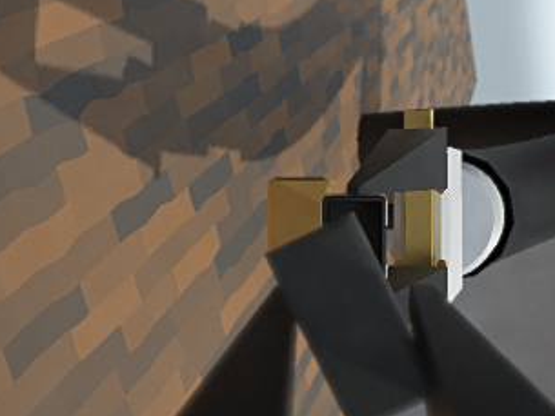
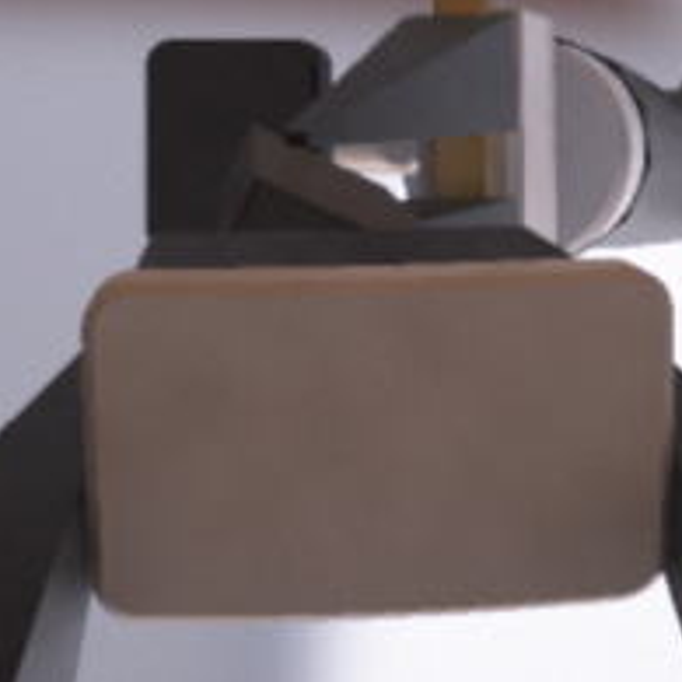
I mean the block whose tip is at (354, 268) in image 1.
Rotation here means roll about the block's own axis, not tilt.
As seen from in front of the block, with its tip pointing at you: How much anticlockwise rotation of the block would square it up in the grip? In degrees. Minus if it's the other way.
25.8
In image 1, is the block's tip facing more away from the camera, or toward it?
away
